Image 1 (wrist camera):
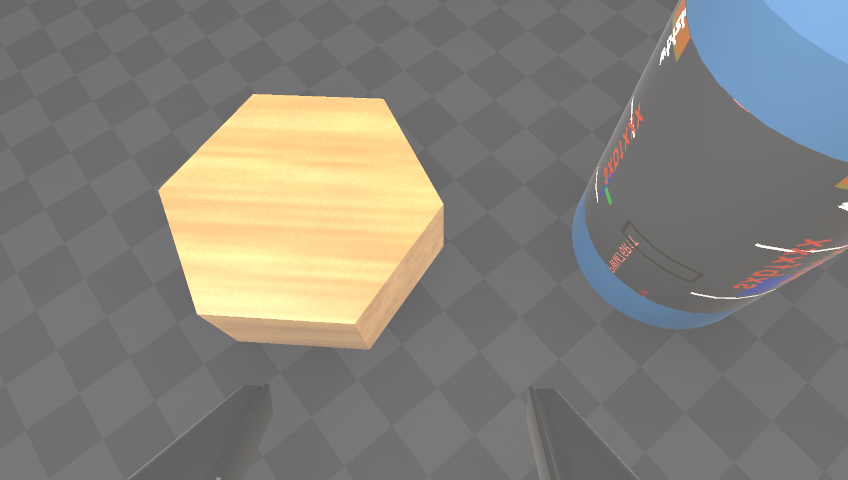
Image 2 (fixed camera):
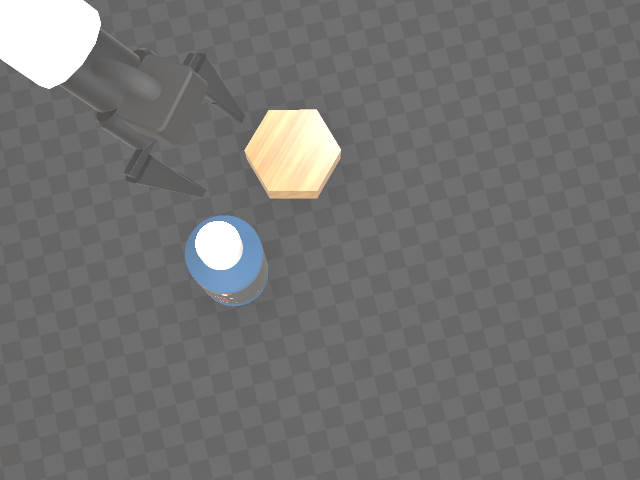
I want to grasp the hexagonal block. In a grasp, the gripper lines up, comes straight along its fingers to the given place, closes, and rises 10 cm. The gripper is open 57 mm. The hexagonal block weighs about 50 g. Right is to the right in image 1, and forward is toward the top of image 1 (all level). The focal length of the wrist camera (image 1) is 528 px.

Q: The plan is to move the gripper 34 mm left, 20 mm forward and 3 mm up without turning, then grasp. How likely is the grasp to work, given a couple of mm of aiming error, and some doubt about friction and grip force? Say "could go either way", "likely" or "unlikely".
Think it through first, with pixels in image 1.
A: Open fingertips: [134, 308] and [375, 310]
Their height above the table: 20 mm
Way in: a finger hits the hexagonal block at [374, 298].
Answer: unlikely

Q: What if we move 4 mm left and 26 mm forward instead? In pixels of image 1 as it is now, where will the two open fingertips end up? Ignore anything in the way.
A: [266, 288] and [499, 289]

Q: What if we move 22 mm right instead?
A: [371, 398] and [629, 401]

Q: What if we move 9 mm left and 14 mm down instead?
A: [252, 406] and [481, 409]
